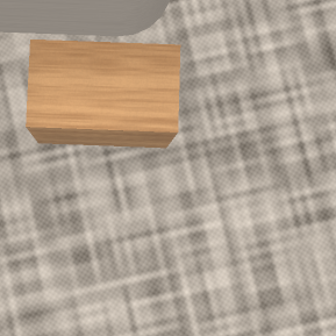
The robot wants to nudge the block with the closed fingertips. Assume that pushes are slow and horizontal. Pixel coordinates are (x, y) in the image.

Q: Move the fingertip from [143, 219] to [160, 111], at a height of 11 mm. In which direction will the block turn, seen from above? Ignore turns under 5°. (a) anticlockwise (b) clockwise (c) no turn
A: a
